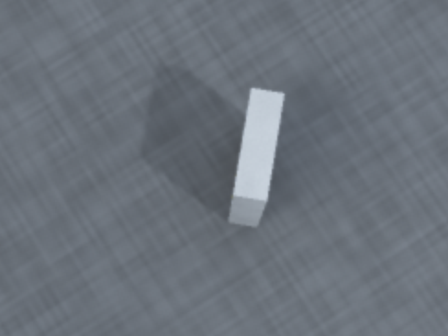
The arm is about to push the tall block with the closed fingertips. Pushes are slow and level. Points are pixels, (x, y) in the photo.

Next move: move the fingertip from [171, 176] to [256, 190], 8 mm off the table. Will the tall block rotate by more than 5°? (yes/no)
yes
